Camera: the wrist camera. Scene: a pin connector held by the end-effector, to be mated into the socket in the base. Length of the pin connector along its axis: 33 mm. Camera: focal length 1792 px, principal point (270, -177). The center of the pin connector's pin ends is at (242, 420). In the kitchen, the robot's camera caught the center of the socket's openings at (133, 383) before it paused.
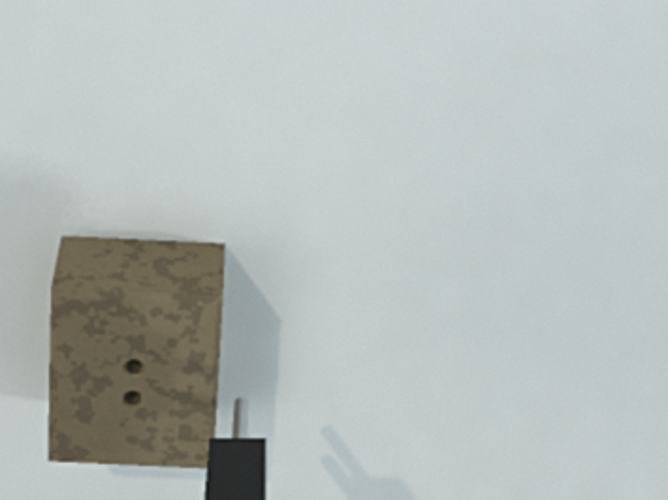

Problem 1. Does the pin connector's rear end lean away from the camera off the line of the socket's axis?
No
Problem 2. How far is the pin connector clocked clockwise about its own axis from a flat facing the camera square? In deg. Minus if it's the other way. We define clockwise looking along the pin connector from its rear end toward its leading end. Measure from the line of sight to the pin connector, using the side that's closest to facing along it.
-4
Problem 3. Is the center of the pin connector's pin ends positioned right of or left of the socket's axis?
Right
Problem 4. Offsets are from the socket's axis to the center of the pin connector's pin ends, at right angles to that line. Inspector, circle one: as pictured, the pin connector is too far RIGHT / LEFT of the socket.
Right
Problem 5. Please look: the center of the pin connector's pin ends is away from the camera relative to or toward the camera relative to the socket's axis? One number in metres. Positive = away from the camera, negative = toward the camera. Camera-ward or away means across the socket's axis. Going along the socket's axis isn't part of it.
0.000
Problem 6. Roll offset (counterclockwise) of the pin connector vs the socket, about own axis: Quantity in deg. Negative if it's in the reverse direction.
4
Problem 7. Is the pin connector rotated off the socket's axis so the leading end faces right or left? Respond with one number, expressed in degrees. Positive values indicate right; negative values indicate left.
2
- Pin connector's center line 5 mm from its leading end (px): (239, 467)
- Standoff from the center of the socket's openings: 0.003 m
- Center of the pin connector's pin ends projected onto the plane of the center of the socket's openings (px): (242, 392)
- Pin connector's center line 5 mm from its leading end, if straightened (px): (240, 470)
